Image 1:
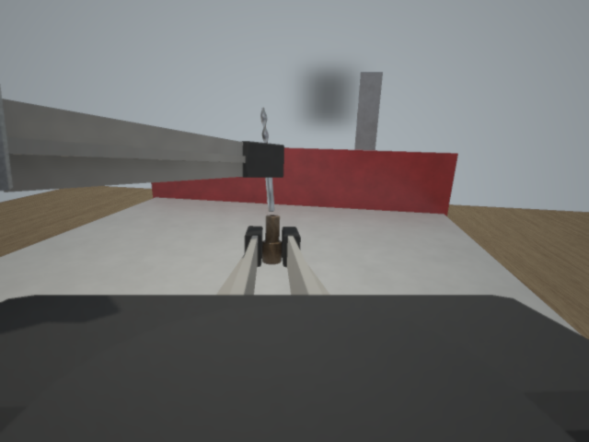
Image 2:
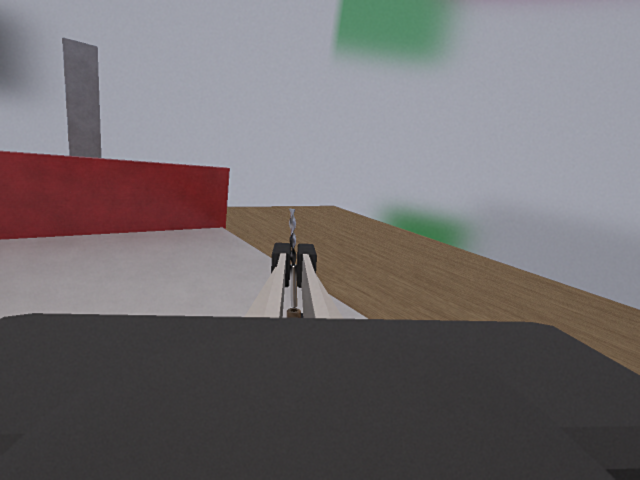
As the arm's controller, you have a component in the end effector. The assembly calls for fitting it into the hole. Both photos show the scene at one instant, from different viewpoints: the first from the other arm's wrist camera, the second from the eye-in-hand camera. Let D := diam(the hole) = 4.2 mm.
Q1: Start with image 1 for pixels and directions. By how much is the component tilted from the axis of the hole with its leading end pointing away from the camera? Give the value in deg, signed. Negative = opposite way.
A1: +1

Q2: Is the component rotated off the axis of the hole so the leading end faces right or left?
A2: right

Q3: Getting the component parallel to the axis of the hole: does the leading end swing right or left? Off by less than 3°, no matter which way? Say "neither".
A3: left

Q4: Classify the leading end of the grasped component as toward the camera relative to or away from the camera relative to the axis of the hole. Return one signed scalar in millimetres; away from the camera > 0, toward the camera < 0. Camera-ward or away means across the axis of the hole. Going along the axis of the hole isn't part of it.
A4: -1
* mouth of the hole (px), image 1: [272, 215]
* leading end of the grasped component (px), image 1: [271, 211]
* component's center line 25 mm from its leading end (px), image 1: [267, 167]
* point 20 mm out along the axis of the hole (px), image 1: [273, 180]
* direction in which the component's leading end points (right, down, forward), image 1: [0.07, 0.98, 0.19]
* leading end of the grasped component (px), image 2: [294, 306]
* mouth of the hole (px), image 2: [293, 310]
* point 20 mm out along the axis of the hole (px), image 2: [295, 276]
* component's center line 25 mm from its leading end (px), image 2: [293, 265]
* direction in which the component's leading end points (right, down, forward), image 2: [0.00, 0.96, 0.27]
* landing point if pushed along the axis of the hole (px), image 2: [293, 311]
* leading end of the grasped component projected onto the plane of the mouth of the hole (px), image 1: [271, 215]

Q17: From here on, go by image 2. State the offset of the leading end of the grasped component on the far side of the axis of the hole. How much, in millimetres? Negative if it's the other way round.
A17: -1
